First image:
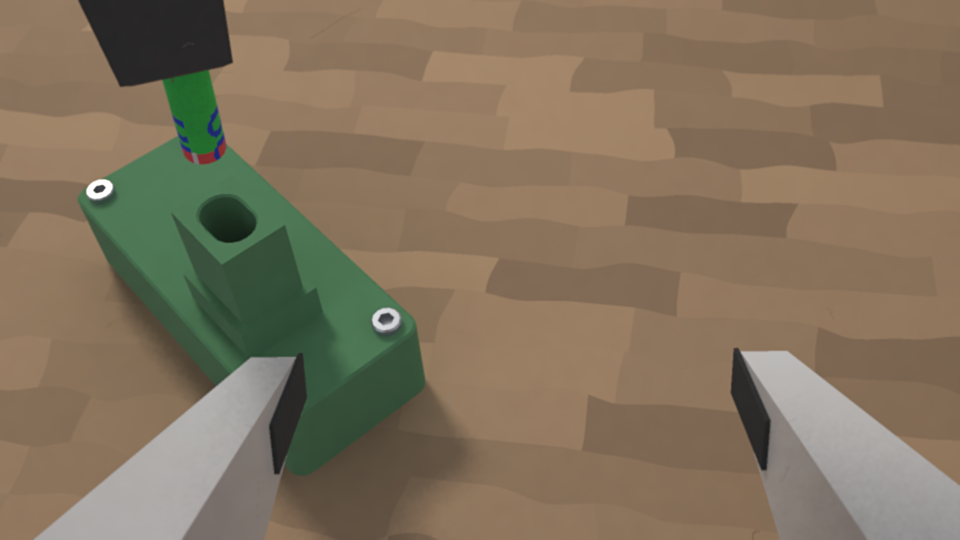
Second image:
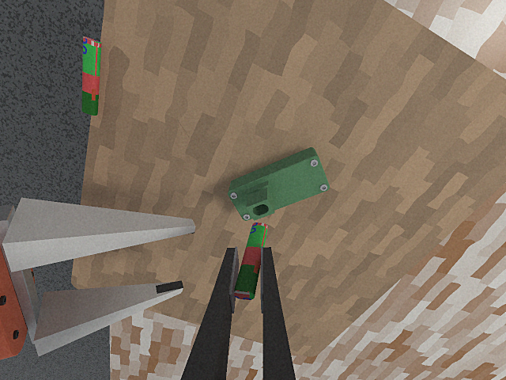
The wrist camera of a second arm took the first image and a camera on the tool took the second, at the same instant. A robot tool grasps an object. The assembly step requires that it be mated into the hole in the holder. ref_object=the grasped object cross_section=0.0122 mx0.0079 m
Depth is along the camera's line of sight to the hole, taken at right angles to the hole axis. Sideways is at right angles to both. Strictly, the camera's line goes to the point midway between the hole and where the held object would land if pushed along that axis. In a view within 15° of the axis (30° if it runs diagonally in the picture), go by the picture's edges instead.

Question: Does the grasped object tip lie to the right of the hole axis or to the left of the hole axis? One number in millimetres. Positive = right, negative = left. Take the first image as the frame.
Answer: 0.5
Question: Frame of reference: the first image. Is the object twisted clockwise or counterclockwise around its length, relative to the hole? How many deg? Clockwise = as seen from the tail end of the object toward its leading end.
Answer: clockwise, 23.8°
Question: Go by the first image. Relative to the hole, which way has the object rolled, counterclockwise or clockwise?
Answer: clockwise
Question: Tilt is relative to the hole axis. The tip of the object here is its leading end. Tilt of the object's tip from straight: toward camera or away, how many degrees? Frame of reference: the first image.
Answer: Away, 7.9°
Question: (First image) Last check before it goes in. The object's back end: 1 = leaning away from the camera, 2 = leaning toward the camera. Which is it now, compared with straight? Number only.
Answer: 2
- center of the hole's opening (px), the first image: (227, 218)
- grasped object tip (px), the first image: (202, 139)
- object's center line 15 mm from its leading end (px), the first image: (188, 83)
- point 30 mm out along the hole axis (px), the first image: (187, 104)
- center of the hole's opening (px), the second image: (260, 210)
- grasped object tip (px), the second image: (259, 226)
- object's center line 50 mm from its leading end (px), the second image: (246, 283)
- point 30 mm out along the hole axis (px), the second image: (259, 233)
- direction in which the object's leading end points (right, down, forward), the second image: [0.15, -0.54, 0.83]
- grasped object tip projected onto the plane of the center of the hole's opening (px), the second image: (260, 210)
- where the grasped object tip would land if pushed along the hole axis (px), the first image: (229, 217)
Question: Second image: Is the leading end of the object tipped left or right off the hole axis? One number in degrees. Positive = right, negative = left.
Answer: 7.4
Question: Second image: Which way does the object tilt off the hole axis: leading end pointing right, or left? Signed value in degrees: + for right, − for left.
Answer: 7.4
